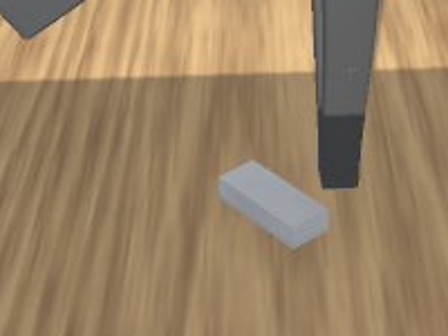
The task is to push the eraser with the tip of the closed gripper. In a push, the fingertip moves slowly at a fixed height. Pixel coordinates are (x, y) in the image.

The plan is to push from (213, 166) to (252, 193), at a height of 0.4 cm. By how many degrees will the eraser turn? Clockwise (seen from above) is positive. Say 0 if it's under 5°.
0
